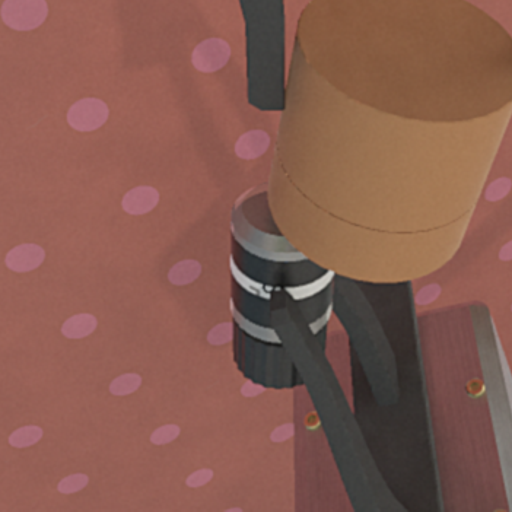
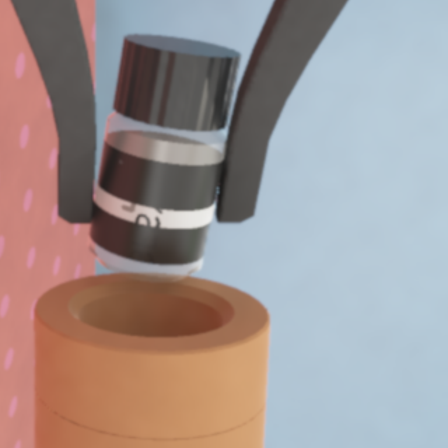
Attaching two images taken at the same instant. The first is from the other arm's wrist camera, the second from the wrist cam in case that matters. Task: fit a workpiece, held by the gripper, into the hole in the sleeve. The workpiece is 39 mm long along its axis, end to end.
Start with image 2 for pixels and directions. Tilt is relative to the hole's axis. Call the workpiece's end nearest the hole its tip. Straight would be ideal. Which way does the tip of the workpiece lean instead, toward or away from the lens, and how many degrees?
Away from the lens, 5°
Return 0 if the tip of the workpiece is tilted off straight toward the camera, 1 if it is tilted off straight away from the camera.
1
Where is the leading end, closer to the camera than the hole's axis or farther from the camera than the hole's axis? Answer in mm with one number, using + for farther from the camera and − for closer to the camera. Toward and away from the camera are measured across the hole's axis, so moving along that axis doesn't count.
14.9
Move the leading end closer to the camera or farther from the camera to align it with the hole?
Closer
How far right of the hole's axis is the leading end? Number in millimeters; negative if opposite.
-1.4
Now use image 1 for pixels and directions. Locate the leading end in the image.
[285, 207]
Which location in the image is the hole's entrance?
[366, 201]
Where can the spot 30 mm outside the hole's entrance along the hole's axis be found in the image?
[338, 300]
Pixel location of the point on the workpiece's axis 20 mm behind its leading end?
[281, 285]
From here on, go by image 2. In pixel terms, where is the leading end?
[142, 262]
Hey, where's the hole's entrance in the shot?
[150, 306]
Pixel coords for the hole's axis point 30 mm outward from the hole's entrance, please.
[154, 121]
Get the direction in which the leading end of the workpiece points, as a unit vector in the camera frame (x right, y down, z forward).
[-0.13, 0.94, 0.30]
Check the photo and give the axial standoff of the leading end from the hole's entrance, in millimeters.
2.8
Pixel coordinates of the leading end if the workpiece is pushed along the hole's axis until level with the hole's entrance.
[142, 277]
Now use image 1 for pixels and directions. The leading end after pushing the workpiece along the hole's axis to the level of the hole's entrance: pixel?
[287, 196]
